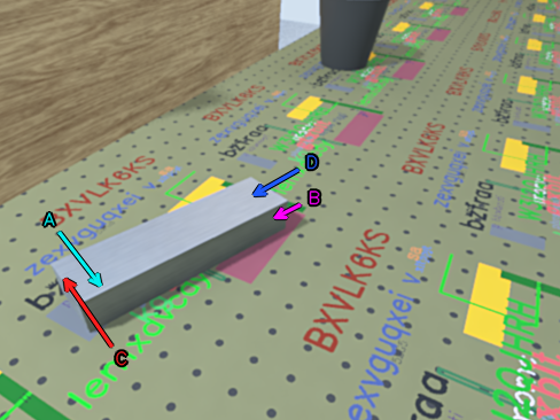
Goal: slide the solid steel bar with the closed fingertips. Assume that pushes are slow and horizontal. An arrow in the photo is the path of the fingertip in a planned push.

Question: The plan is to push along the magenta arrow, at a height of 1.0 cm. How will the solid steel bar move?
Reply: It slides along with almost no turn.
